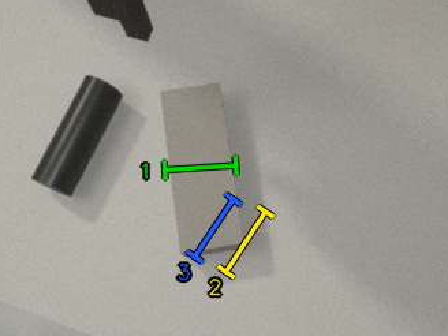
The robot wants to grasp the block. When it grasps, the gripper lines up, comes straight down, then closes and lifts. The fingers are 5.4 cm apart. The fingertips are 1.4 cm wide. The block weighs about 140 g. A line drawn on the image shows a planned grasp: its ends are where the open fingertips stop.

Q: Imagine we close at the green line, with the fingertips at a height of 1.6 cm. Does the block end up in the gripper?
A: Yes
